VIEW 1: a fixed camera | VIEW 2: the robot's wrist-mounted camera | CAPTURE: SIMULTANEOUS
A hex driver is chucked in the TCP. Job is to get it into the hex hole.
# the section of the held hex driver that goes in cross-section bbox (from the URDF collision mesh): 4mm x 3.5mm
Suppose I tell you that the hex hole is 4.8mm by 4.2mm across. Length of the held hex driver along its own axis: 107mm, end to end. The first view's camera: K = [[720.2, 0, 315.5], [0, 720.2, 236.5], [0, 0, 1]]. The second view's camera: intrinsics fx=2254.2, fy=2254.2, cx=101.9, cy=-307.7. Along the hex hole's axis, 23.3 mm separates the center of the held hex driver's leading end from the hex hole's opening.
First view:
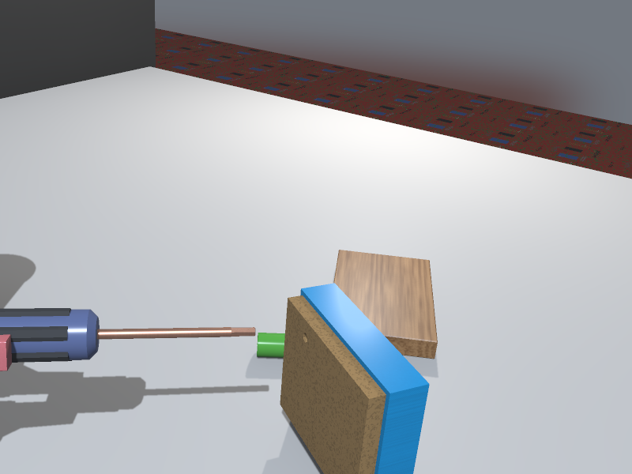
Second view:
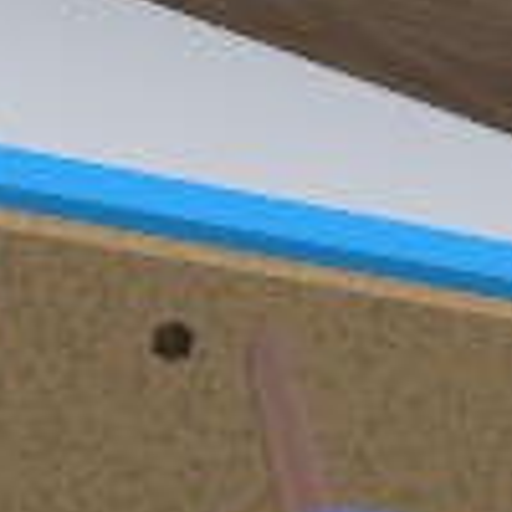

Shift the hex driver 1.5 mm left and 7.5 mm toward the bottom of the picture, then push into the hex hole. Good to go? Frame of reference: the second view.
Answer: Not yet. Tilt the hex driver's back end 15° right and 4° toward the bottom of the picture, pivoting on its tip. Then make that move, and slide it straight in.
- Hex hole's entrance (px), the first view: x=305, y=337
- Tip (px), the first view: x=255, y=331
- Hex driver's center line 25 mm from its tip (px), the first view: x=194, y=332
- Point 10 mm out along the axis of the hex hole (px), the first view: x=284, y=341
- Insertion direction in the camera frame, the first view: [0.90, -0.12, 0.41]
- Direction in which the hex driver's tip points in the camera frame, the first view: [0.98, 0.01, 0.19]
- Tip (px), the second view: x=265, y=351
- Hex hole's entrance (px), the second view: x=172, y=343
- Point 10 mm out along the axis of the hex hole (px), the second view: x=203, y=380
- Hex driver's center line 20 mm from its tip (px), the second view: x=283, y=425
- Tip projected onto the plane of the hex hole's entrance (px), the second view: x=187, y=267
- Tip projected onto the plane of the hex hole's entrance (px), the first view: x=306, y=322
